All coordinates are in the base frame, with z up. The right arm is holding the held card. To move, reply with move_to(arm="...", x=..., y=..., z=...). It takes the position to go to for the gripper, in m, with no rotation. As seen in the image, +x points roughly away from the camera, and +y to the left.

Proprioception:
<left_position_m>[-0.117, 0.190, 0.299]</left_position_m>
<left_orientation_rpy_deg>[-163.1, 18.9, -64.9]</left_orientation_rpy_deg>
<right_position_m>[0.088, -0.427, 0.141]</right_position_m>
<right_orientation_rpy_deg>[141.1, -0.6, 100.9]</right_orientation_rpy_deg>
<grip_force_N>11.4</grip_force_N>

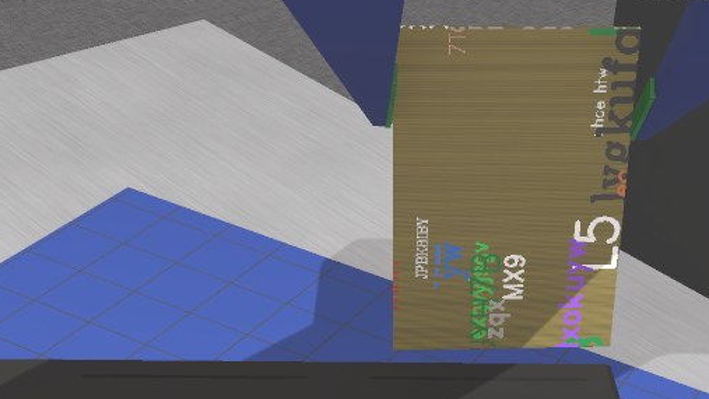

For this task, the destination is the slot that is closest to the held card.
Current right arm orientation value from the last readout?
[141.1, -0.6, 100.9]
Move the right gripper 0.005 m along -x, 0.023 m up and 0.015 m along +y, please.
move_to(arm="right", x=0.083, y=-0.412, z=0.164)
